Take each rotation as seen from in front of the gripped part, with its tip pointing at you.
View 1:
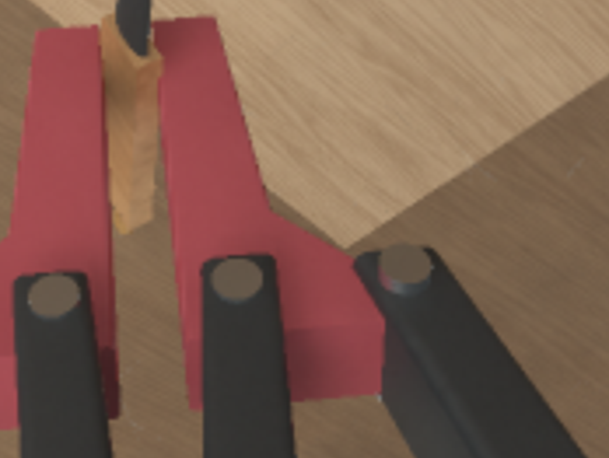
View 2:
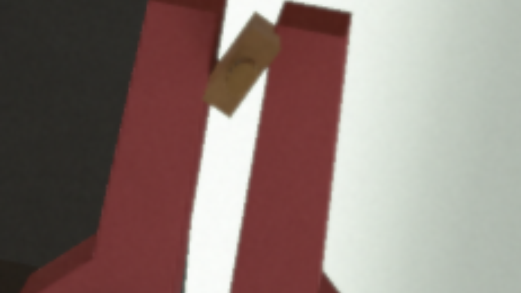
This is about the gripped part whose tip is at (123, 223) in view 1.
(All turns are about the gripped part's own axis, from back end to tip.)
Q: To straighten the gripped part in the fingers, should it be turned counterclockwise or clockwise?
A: Counterclockwise
